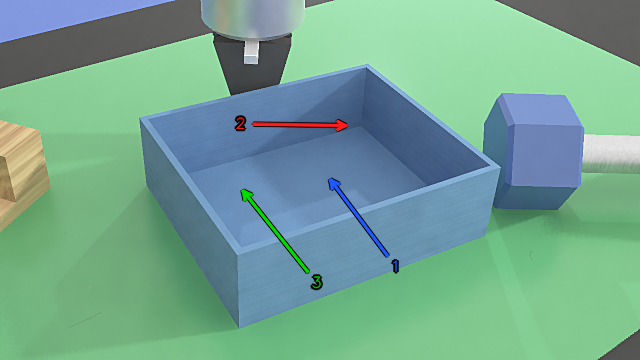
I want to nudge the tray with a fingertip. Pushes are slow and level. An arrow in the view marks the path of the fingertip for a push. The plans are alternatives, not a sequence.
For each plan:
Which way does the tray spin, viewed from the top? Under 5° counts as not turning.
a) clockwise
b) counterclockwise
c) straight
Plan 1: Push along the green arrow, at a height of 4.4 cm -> a
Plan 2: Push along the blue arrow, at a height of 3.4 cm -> c
